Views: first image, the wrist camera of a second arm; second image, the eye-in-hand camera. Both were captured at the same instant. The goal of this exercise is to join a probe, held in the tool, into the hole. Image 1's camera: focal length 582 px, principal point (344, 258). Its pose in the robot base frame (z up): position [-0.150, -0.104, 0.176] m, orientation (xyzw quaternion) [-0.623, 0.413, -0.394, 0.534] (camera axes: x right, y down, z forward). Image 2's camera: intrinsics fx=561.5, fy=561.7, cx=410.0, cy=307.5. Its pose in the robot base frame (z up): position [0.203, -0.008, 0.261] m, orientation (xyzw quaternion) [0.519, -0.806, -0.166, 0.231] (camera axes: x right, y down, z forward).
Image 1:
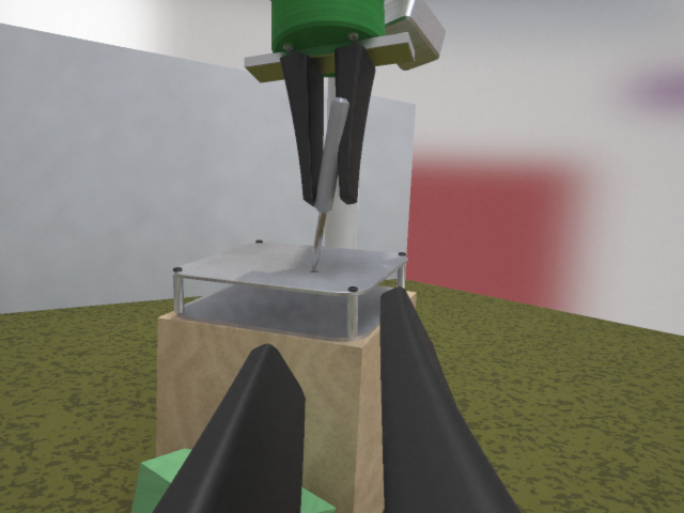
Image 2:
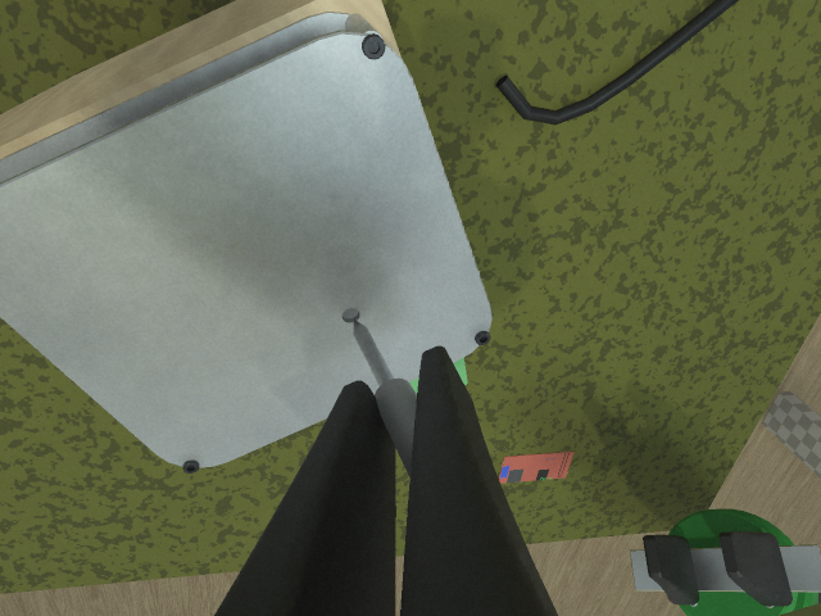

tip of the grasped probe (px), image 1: (313, 272)
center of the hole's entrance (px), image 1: (314, 271)
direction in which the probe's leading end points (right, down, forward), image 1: [-0.16, 0.97, 0.20]
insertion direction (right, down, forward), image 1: [-0.01, 0.98, 0.21]
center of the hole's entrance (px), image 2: (351, 315)
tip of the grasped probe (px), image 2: (354, 320)
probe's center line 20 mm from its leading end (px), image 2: (376, 361)
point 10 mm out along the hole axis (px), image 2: (357, 338)
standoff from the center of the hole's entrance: 0.2 mm
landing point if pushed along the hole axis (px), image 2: (354, 320)
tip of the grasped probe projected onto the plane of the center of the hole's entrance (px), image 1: (313, 272)
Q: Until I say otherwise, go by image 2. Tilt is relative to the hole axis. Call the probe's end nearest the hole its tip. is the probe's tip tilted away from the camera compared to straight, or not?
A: yes
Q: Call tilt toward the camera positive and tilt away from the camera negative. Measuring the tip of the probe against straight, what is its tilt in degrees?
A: -5°
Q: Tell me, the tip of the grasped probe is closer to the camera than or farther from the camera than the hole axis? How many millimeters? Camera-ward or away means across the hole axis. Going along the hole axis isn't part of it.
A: 1.9 mm farther
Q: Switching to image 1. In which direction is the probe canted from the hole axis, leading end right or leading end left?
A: left
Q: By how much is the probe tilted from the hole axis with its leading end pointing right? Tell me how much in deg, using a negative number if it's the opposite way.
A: -9
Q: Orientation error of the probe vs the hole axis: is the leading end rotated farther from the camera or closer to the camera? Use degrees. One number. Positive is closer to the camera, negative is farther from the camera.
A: 0
